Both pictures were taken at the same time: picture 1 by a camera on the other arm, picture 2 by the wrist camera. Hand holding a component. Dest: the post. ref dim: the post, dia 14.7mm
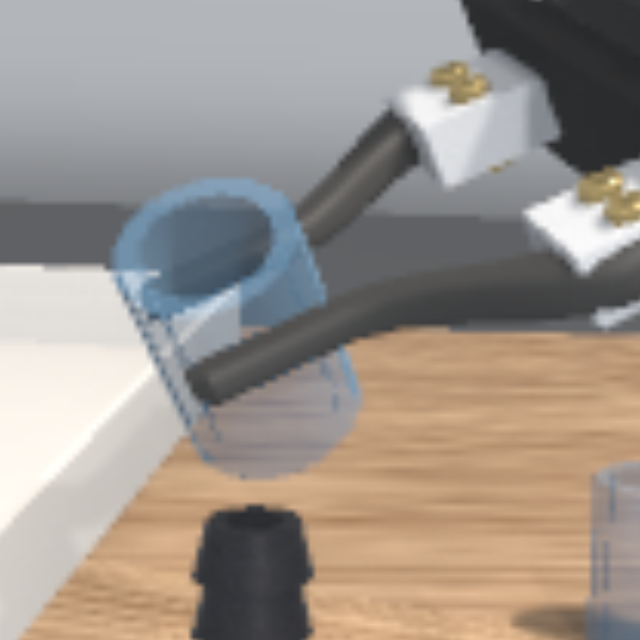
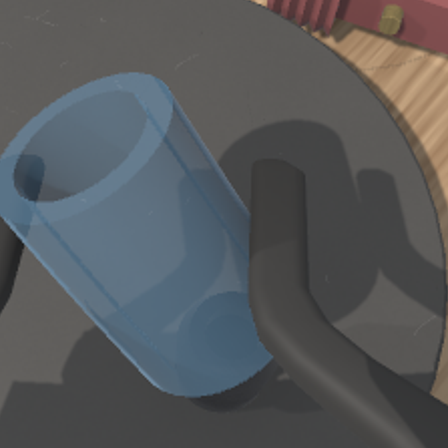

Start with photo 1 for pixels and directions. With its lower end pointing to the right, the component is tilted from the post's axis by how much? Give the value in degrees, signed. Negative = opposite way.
+15

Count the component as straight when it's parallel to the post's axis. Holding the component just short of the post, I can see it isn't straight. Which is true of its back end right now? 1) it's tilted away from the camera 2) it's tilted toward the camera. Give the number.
2

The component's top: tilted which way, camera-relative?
Toward the camera.

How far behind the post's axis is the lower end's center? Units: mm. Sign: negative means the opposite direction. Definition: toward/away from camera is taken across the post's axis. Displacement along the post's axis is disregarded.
-2.5

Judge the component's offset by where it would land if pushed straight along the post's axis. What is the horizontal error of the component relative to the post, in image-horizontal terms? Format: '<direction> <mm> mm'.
right 2.4 mm
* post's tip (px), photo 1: (254, 519)
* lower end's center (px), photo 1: (276, 411)
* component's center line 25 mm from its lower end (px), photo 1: (217, 274)
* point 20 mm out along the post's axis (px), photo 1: (256, 360)
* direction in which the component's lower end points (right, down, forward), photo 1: [0.09, 0.64, 0.76]
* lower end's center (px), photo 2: (215, 322)
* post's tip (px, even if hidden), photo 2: (233, 333)
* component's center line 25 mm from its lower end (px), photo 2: (103, 177)
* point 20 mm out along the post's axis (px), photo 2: (245, 297)
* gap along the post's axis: 14.3 mm
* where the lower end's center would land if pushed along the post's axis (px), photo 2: (210, 345)
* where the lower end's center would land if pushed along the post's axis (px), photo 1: (274, 525)

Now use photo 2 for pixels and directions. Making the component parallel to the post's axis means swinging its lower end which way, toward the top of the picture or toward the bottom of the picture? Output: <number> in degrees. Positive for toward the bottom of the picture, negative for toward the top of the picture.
-23

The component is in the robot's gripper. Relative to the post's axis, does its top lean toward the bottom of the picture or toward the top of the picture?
up
